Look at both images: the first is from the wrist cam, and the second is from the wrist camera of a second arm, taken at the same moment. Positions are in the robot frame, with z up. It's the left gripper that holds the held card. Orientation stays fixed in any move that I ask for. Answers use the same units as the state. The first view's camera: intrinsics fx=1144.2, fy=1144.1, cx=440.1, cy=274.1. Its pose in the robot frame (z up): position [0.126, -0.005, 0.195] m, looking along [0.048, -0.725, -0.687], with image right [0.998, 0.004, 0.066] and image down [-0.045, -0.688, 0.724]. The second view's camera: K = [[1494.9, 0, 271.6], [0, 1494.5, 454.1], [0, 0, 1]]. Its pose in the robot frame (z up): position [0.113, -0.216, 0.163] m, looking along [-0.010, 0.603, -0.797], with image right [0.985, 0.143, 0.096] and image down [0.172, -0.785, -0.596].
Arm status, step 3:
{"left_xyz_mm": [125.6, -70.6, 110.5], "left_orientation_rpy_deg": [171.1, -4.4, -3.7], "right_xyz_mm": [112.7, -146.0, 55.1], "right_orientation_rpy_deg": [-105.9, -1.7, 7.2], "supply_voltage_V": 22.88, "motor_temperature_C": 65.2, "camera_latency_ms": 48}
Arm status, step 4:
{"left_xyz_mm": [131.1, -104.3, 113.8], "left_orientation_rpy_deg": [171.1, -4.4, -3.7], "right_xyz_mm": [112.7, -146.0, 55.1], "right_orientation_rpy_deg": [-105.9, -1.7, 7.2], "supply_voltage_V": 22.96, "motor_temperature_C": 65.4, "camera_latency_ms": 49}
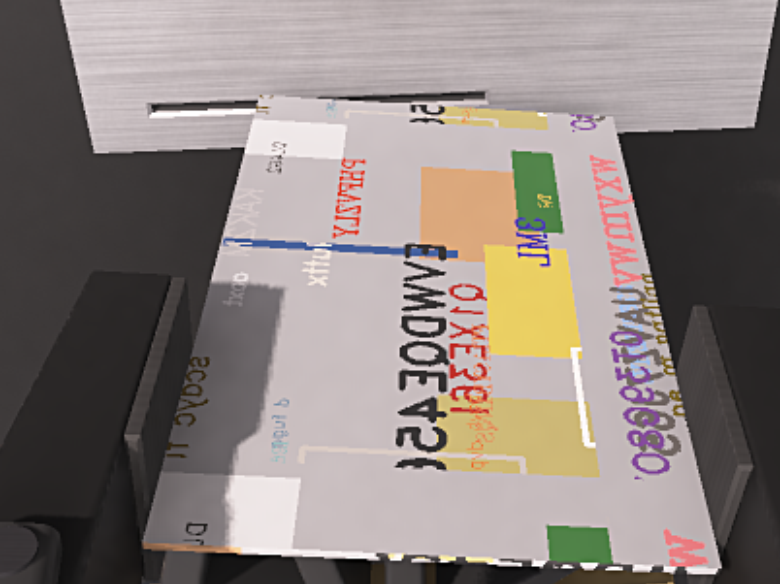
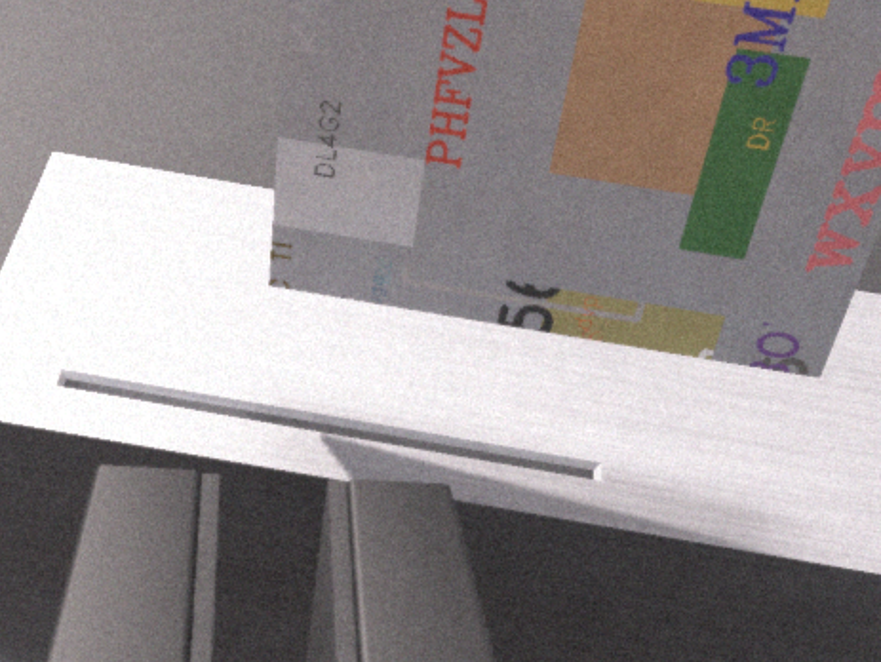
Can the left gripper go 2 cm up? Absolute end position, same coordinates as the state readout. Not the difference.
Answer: [131.1, -104.3, 133.8]
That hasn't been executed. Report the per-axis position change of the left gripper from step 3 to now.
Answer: [5.5, -33.7, 3.3]
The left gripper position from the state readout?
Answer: [131.1, -104.3, 113.8]
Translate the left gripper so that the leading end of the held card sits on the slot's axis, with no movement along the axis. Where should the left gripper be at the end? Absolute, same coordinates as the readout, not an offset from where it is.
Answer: [112.6, -109.6, 114.6]
